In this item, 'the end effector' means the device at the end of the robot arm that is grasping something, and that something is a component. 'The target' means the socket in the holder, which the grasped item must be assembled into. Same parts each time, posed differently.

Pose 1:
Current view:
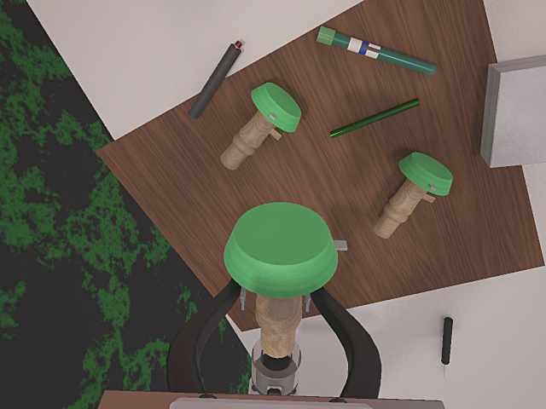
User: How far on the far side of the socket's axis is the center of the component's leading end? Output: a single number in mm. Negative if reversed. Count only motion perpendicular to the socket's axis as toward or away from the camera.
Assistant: -4.8
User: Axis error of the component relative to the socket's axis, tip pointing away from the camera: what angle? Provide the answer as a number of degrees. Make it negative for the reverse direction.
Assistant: 0
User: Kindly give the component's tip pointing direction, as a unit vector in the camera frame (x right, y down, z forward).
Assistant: [-0.01, 0.80, 0.60]

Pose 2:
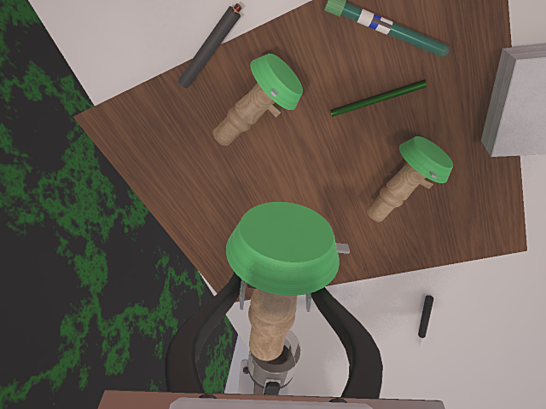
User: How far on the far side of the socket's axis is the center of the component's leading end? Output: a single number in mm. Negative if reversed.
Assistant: -6.9
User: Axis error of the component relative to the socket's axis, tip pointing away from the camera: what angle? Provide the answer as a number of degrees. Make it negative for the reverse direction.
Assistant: -8
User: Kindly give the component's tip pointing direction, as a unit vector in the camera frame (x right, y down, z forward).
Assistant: [-0.12, 0.81, 0.57]

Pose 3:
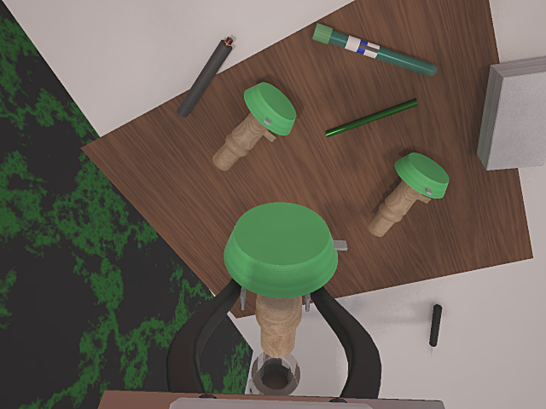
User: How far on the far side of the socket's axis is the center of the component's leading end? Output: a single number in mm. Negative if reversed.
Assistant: +2.1
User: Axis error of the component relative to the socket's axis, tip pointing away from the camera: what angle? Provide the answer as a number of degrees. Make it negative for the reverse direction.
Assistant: -5
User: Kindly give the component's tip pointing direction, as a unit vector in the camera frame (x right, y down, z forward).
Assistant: [-0.01, 0.80, 0.60]
